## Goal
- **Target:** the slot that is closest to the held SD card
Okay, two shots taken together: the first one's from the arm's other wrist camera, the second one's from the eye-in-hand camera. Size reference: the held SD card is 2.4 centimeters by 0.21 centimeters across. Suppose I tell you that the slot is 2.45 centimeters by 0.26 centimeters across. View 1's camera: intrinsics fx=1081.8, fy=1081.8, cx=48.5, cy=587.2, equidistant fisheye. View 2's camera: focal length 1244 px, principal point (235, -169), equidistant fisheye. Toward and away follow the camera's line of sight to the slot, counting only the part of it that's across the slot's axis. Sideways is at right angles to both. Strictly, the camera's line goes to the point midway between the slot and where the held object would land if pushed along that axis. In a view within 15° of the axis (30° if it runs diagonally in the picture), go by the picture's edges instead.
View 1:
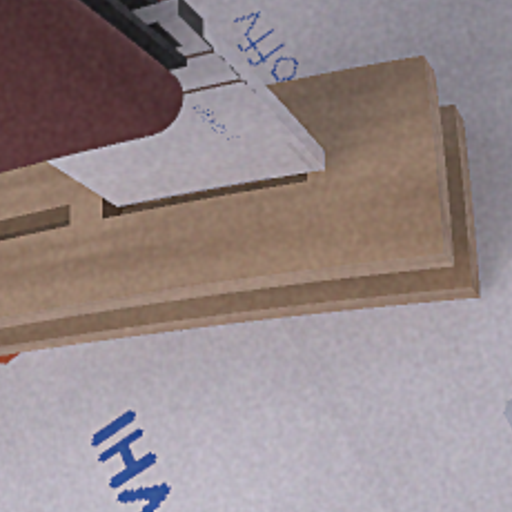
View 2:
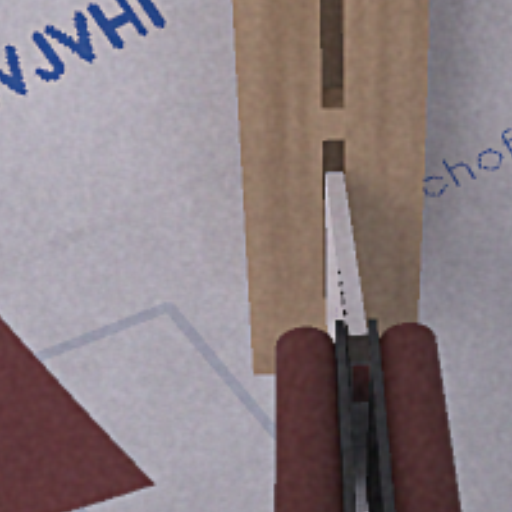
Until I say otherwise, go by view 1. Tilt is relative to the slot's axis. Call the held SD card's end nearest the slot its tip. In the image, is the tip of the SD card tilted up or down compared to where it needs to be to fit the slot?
down

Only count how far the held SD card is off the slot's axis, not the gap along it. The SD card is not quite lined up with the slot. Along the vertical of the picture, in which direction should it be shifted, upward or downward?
Downward

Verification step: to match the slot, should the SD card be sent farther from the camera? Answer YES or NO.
YES
